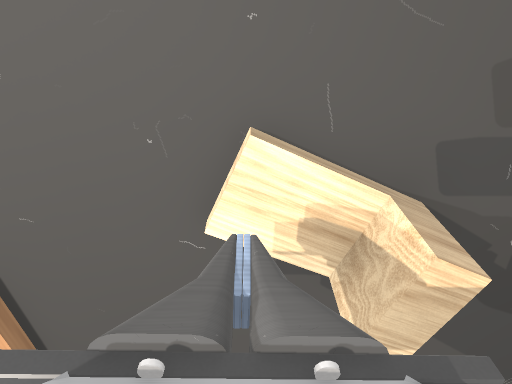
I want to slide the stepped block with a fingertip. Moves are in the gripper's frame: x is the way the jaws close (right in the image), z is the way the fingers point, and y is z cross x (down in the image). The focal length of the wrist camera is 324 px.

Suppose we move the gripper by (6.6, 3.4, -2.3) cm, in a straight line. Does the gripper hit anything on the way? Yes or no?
No
